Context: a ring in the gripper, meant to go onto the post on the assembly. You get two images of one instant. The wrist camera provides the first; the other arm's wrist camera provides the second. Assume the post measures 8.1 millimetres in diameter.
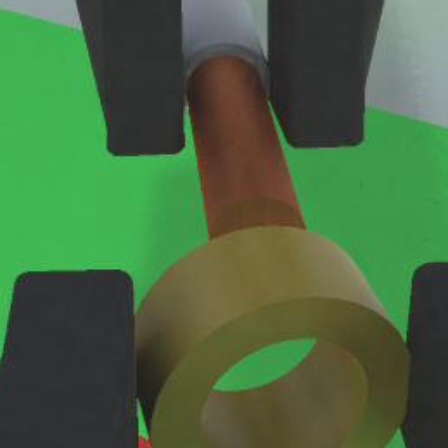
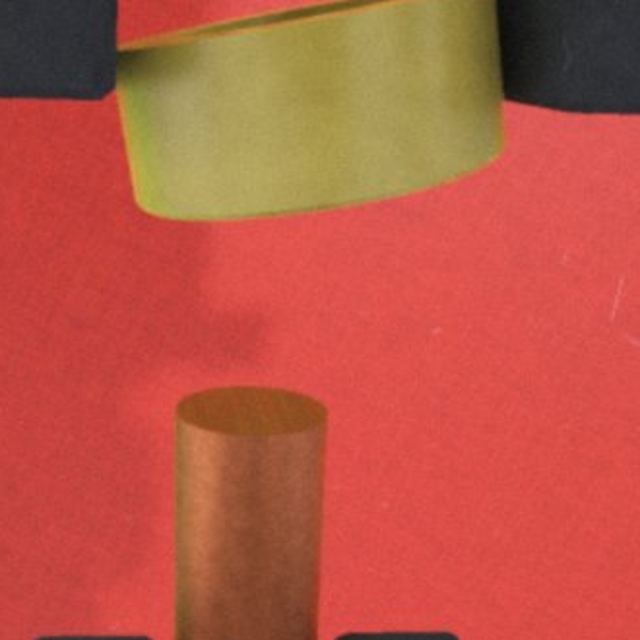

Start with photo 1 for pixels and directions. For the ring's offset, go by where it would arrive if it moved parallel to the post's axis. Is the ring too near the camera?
Yes
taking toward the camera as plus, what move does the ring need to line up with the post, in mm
-3 mm
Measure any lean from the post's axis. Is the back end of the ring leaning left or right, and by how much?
Right, 9.8°
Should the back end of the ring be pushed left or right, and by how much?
Left, 9.8°
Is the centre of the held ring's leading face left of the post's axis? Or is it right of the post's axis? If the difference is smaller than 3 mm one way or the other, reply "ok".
ok
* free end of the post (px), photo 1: (257, 237)
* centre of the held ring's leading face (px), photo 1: (248, 327)
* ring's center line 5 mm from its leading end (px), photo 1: (272, 380)
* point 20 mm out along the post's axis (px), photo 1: (303, 435)
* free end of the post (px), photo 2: (251, 409)
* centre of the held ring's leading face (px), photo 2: (315, 174)
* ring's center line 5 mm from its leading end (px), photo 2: (302, 69)
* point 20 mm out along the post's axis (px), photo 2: (260, 18)
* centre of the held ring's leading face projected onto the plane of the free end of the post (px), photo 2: (305, 424)
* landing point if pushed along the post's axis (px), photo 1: (227, 215)
